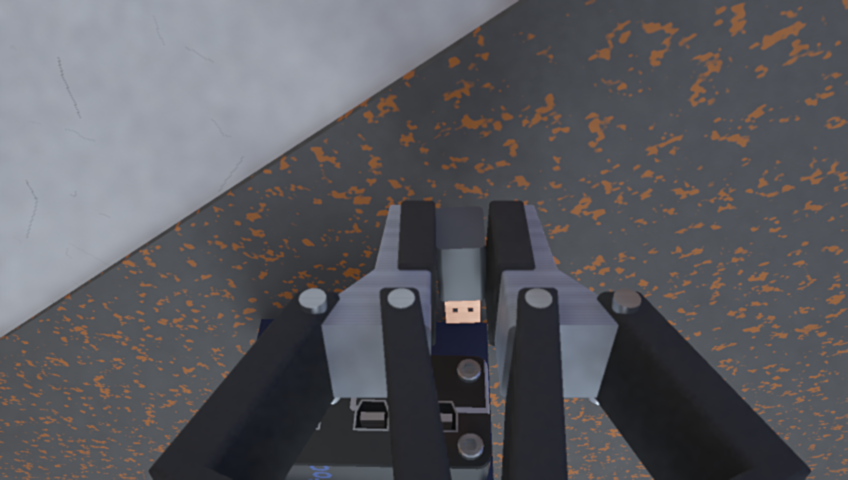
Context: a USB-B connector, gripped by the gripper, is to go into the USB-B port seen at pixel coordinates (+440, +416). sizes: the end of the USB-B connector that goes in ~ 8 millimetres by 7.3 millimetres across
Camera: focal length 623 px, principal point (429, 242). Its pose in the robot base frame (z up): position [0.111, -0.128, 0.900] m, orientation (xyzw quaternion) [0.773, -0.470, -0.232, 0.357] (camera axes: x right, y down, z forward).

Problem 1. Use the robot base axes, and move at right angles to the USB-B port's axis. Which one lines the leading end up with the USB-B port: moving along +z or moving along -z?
+z
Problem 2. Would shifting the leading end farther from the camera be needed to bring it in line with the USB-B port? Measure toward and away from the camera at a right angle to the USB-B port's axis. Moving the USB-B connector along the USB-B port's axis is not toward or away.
no
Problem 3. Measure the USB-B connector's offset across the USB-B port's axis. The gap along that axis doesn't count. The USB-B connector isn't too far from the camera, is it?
Yes, it is.
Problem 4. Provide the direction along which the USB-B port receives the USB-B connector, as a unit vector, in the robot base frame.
[-0.89, -0.45, 0.00]
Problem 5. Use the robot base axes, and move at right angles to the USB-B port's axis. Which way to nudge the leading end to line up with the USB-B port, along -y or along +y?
+y
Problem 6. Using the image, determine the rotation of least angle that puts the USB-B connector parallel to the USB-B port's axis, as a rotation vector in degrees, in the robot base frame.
[0, 0, -3]
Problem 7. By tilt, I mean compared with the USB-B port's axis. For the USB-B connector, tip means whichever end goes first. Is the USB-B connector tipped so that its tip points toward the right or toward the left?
Its tip points toward the right.
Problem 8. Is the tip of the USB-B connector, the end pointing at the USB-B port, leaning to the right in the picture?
Yes
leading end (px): (462, 310)
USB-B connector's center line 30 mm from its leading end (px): (459, 229)
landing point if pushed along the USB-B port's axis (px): (458, 375)
